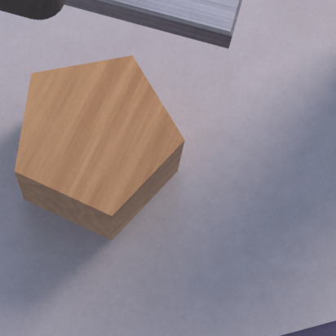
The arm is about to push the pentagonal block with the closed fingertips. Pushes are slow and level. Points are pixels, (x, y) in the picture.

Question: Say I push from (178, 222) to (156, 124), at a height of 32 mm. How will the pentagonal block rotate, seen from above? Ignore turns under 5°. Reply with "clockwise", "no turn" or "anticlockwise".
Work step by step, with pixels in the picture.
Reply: In the picture, it goes mostly up.
The center of mass is at (95, 146). Projected to the push's height, it's at (95, 136).
The push's line passes right of the center of mass.
Pushing up, right of the center of mass, turns it counterclockwise.
Answer: anticlockwise
